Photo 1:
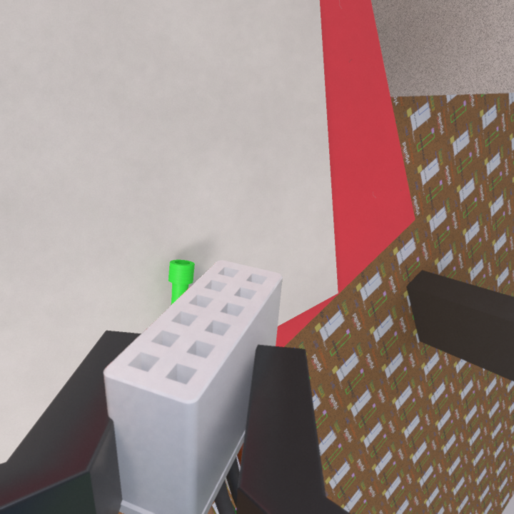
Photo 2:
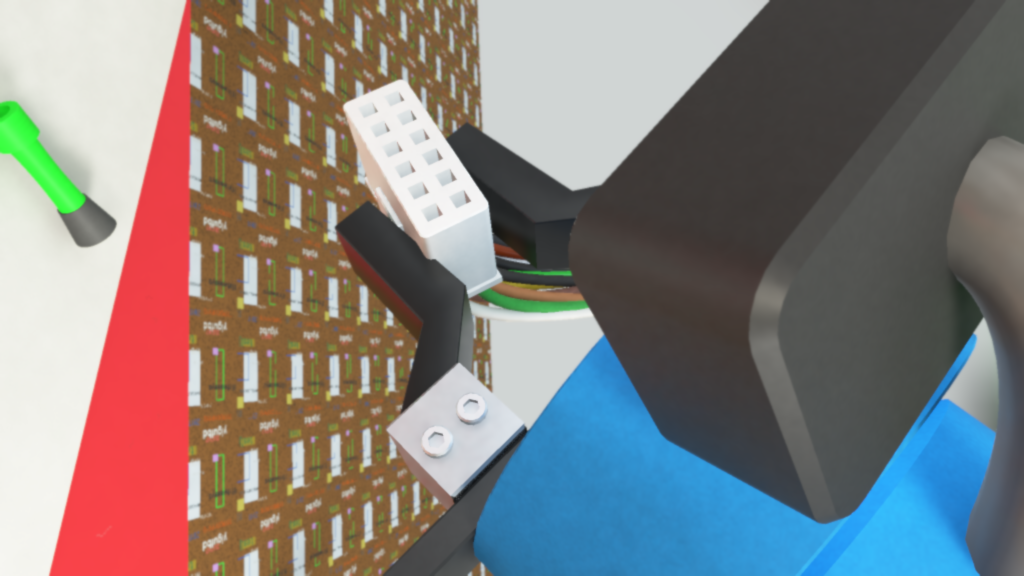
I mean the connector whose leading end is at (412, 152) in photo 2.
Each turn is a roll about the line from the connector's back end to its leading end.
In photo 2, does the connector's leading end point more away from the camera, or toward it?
toward
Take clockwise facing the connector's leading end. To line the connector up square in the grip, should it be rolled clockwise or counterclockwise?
counterclockwise
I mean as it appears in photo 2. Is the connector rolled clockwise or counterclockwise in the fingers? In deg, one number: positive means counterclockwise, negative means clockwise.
-16
